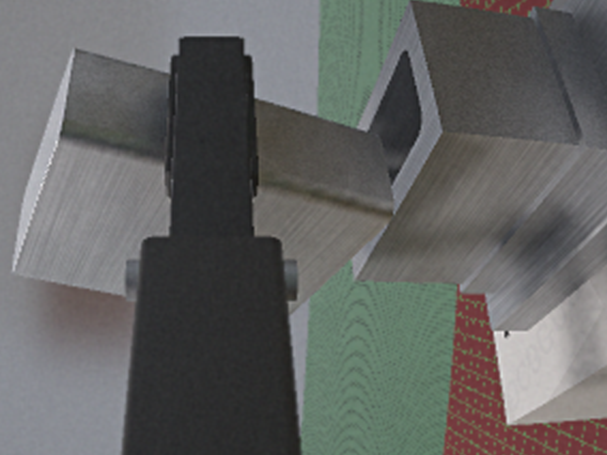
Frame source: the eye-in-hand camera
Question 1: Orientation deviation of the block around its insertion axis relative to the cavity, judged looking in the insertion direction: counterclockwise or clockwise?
counterclockwise

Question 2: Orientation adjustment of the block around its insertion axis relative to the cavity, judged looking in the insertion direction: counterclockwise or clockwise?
clockwise

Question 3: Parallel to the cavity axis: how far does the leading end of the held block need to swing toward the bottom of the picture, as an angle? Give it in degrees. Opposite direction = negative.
-10

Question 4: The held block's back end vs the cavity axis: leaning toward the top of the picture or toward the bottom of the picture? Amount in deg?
Up, 10 degrees

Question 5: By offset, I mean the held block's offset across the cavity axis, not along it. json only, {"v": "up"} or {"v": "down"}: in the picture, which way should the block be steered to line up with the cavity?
{"v": "up"}

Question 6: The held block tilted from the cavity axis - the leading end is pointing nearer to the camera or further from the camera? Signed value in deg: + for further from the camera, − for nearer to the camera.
14

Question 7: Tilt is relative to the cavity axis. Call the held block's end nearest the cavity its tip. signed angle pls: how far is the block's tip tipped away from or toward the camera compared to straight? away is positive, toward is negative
+14°

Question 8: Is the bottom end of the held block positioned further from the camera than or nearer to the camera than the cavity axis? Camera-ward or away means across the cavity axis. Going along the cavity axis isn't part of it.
Nearer

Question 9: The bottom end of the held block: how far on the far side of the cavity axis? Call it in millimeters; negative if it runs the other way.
-12.1
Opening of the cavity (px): (381, 151)
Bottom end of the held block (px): (325, 235)
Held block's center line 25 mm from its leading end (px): (218, 211)
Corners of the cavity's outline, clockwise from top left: (406, 42), (424, 124), (358, 245), (349, 171)
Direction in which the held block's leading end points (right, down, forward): [0.92, 0.21, 0.32]

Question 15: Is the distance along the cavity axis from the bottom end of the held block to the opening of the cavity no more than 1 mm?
No
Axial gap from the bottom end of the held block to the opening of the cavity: 15.6 mm
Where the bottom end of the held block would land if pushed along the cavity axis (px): (393, 238)
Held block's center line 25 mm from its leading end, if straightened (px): (209, 230)
